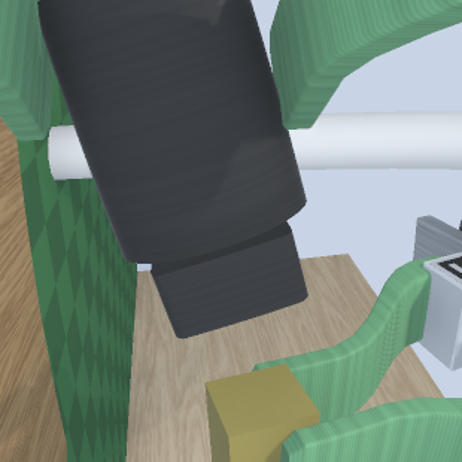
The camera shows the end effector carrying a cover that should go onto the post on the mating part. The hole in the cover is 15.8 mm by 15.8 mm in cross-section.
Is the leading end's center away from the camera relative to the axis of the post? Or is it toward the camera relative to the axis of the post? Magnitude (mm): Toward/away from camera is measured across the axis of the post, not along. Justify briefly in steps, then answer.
Leading end at (234,288), post at (259,397)
Gap along the axis ≈ 15.8 mm
Pushed straight on, it lands at (238,365)
Its miss has a component of 33.7 px away from the camera
Scale that way ≈ 3.57 px/mm
Offset = 33.7 / 3.57 = 9.4 mm
=> Away, 9.4 mm

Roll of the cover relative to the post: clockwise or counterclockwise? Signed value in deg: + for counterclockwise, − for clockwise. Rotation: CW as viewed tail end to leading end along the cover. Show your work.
Across its leading end, its midline runs from (173,306) to (294,268)
Matched to the post, that would run from (175,311) to (291,264)
So it's rolled about 9° clockwise
=> -9

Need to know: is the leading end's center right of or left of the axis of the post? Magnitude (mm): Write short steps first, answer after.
Leading end at (234,288), post at (259,397)
Gap along the axis ≈ 15.8 mm
Pushed straight on, it lands at (238,365)
Its miss has a component of 20.2 px left
Scale that way ≈ 5.95 px/mm
Offset = 20.2 / 5.95 = 3.4 mm
=> Left, 3.4 mm

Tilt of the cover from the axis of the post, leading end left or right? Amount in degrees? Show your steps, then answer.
Leading end at (234,288)
30 mm back along its center line: (178,115)
If it were straight, that would be at (221,106)
The difference has a component of 43.6 px left
At about 6.82 px/mm, that's 43.6 / 6.82 = 6.4 mm
Its tail end leans asin(6.4 / 30) = 12° that way, so its leading end points right
=> Right, 12°

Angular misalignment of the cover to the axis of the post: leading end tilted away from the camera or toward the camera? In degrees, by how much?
Away, 3°

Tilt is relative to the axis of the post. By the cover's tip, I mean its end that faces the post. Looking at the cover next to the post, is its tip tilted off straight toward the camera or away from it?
Its tip is tilted off away from the camera.

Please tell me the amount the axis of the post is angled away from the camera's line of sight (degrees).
50°

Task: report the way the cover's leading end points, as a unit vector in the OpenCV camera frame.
[0.30, 0.93, 0.21]
